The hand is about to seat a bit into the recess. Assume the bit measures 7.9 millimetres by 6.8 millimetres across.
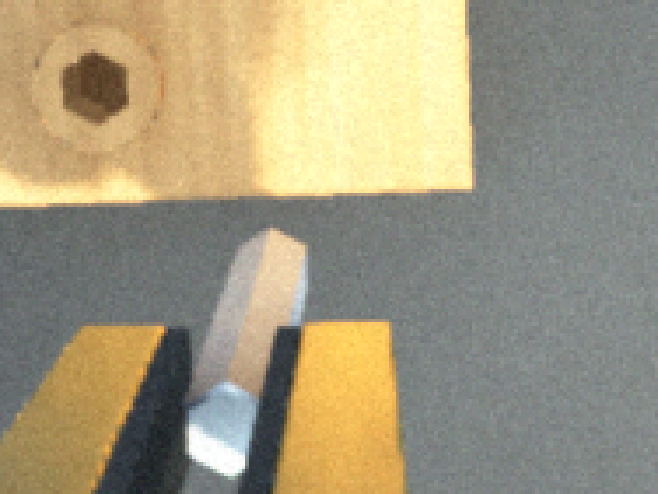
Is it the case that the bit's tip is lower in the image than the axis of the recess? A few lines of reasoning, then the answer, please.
Tip at (273, 263), recess at (95, 88)
Gap along the axis ≈ 6.3 mm
Pushed straight in, it lands at (278, 249)
Its miss has a component of 158.0 px down in the image
Scale that way ≈ 9.27 px/mm
Offset = 158.0 / 9.27 = 17.0 mm
Answer: yes
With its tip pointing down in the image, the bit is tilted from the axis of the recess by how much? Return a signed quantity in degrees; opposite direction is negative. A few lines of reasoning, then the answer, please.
Tip at (273, 263)
30 mm back along its center line: (243, 373)
If it were straight, that would be at (243, 351)
The difference has a component of 22.0 px down in the image
At about 11.54 px/mm, that's 22.0 / 11.54 = 1.9 mm
Its rear end leans asin(1.9 / 30) = 4° that way, so its tip points up in the image
Answer: -4
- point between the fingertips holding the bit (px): (236, 384)
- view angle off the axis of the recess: 14 deg
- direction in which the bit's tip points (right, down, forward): [0.10, -0.20, 0.97]
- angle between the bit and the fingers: 0 deg
